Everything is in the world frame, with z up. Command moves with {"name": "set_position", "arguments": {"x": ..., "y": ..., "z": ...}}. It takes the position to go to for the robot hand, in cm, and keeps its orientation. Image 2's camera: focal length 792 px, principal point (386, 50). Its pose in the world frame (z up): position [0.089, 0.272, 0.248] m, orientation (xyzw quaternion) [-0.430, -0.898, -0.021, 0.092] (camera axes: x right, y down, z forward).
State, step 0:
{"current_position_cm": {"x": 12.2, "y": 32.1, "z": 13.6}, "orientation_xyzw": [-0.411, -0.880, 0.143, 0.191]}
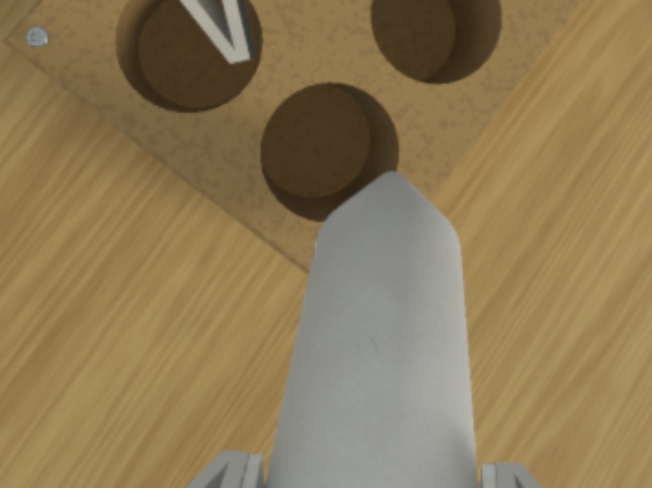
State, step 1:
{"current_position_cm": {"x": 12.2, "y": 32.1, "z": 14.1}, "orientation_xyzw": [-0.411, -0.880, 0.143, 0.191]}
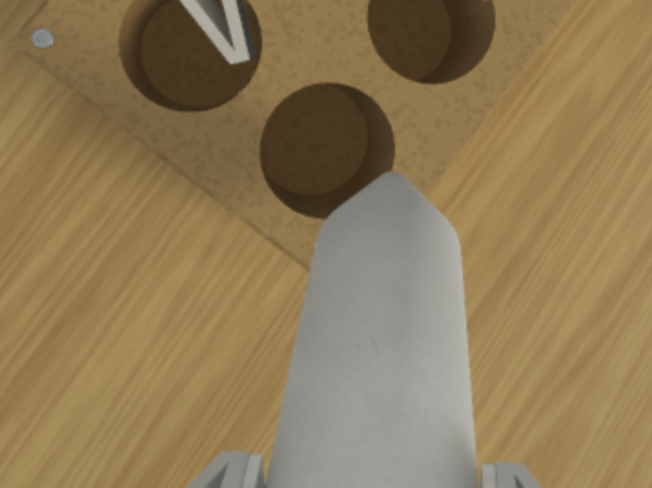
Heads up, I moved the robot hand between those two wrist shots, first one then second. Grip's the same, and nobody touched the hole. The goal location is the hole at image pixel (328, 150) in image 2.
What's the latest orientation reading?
[-0.411, -0.880, 0.143, 0.191]
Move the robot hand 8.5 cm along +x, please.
{"name": "set_position", "arguments": {"x": 20.7, "y": 32.1, "z": 14.1}}
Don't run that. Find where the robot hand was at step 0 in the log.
{"x": 12.2, "y": 32.1, "z": 13.6}
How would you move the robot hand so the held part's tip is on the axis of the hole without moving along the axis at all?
{"name": "set_position", "arguments": {"x": 12.5, "y": 30.6, "z": 14.1}}
